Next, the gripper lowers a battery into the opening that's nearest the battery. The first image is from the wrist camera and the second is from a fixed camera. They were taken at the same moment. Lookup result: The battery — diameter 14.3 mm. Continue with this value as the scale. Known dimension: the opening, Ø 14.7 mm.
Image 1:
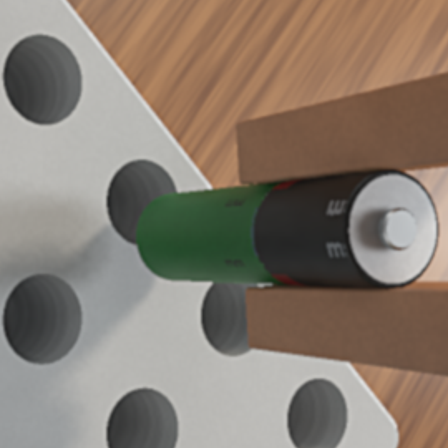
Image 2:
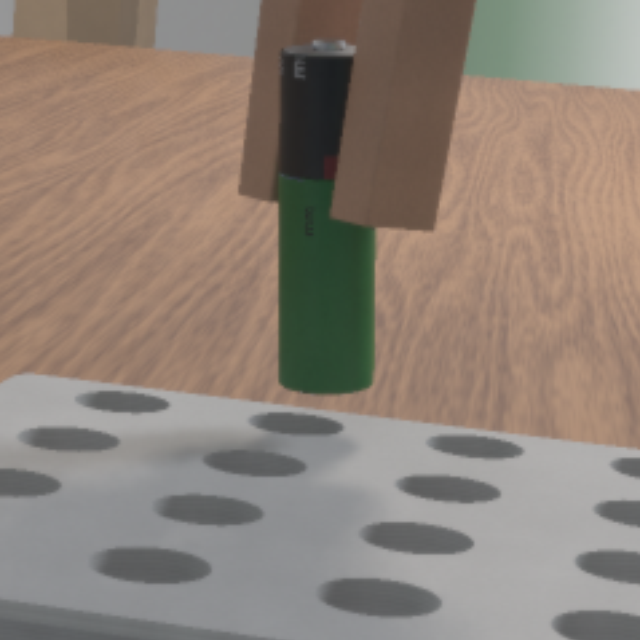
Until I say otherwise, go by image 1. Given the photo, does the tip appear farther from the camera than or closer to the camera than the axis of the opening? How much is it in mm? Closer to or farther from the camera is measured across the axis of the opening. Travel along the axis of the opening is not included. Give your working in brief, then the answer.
Image 1: tip at (173, 237), opening at (143, 202)
Image 2: tip at (325, 383), opening at (295, 423)
Let g be the gap along the axis, d the offset away from image 1's camera, and s the offset downward in image 1
s ≈ 6.0 mm
In image 1 it looks 4.4 mm out along the axis: 0.57 g + 0.82 d - 0.02 s = 4.4
In image 2 it looks 6.3 mm out along the axis: 0.98 g + 0.14 d - 0.17 s = 6.3
Solving: g = 7.4 mm, d = 0.4 mm
=> farther, 0.4 mm
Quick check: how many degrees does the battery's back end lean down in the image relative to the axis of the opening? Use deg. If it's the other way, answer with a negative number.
0
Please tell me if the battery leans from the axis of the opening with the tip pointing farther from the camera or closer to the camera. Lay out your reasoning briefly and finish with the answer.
If it were straight, the battery would be seen about 36° from end-on
It's seen about 31° from end-on
Its back end leans 36 - 31 = 5° closer to the camera, so its tip points farther from the camera
=> farther
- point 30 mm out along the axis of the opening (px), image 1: (263, 191)
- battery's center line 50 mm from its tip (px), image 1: (393, 229)
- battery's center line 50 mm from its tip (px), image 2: (328, 49)
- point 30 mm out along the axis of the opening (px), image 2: (311, 227)
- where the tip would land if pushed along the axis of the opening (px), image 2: (321, 432)
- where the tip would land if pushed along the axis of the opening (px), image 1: (146, 238)
